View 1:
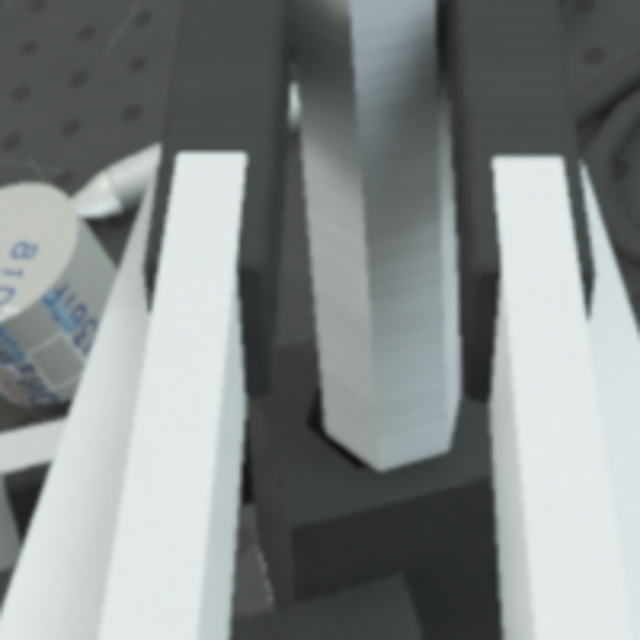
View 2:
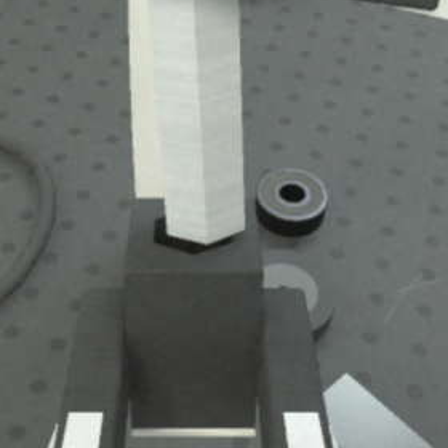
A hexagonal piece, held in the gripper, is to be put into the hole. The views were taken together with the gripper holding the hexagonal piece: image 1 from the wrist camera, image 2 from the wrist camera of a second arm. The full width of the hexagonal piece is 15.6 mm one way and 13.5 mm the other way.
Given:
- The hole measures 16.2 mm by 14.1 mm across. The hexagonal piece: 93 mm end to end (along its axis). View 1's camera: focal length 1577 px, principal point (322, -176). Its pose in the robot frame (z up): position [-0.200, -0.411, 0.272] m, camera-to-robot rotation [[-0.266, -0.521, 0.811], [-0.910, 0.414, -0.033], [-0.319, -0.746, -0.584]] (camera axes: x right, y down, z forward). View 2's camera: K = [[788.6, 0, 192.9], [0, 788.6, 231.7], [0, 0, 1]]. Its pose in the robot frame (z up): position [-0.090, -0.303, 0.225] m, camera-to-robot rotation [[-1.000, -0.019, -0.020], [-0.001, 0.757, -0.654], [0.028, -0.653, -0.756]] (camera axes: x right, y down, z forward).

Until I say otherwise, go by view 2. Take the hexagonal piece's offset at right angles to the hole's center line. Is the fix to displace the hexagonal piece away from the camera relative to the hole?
No
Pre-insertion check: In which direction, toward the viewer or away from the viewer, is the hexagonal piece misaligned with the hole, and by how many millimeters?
Away from the viewer, 1.5 mm
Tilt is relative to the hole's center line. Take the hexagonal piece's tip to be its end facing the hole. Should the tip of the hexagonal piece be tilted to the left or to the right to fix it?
The tip should be tilted to the left.
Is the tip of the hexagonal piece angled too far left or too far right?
Too far right
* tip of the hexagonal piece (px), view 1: (393, 412)
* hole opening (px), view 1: (375, 407)
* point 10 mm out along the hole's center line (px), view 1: (374, 346)
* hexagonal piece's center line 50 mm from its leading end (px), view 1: (373, 45)
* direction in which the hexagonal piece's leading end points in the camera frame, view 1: [0.06, 0.88, 0.48]
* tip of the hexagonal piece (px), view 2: (205, 220)
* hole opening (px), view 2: (193, 230)
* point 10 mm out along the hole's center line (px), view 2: (193, 180)
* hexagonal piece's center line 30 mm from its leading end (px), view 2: (195, 59)
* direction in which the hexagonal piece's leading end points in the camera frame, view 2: [0.06, 0.85, 0.53]
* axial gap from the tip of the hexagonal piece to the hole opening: 1.2 mm
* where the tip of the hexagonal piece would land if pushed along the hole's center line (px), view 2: (205, 226)
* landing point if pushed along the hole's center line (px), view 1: (393, 419)
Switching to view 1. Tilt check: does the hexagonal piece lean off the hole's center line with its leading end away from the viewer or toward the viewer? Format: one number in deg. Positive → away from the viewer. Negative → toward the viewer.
-2.9
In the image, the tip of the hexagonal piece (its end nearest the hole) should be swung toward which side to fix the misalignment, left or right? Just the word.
left
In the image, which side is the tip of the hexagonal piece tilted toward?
Right
